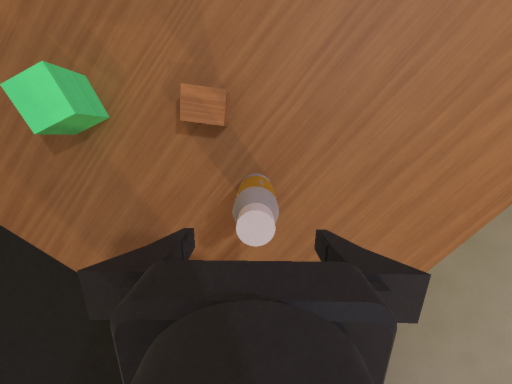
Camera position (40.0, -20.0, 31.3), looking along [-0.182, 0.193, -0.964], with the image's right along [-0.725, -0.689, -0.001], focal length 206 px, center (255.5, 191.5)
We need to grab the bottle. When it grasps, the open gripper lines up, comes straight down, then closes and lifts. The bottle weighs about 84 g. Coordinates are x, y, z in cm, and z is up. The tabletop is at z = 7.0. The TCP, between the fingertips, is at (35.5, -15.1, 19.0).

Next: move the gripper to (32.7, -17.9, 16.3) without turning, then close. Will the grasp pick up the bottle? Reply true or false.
false

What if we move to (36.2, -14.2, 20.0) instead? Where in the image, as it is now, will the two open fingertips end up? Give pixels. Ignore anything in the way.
(171, 248) and (300, 249)

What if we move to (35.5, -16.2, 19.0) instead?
(204, 227) and (326, 228)

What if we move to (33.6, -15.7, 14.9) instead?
(230, 224) and (322, 225)

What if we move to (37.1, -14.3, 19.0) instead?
(167, 231) and (289, 232)
